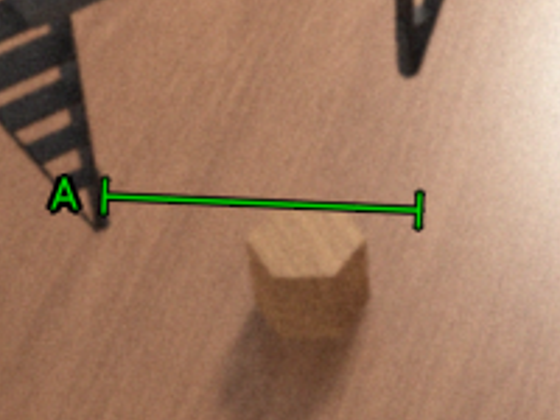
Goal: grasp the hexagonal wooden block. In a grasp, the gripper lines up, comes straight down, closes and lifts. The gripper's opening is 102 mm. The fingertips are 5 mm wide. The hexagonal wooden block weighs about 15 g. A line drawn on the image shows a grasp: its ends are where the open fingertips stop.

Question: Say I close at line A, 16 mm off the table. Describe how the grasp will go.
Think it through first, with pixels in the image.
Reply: Open fingertips: [104, 196] and [418, 210]
Way in: clear.
Between the pads: nothing. They close 6 mm to the side of it.
Answer: The fingers miss it, and close on air.
